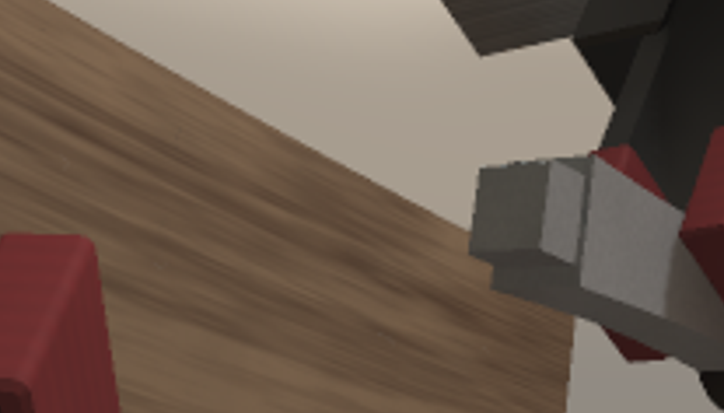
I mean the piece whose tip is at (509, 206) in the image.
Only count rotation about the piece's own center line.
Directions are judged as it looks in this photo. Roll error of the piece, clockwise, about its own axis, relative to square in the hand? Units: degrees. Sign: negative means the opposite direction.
4
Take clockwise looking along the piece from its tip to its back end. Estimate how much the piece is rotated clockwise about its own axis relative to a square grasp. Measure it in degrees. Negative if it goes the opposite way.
4
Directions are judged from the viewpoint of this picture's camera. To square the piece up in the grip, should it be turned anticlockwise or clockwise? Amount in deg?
anticlockwise, 4°
